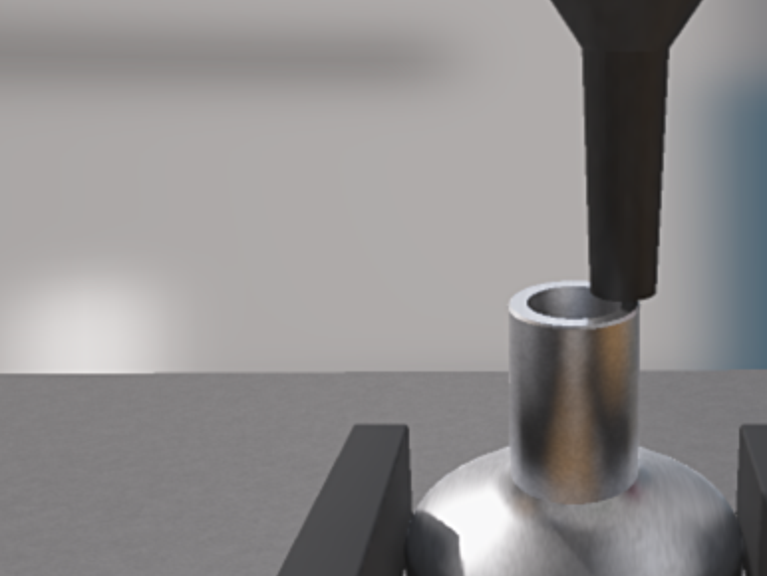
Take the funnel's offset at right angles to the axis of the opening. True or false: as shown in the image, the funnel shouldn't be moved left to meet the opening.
False
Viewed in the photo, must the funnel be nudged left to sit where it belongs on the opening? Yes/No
Yes
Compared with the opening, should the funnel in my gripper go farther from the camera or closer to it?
It should go closer to the camera.
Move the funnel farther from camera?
No
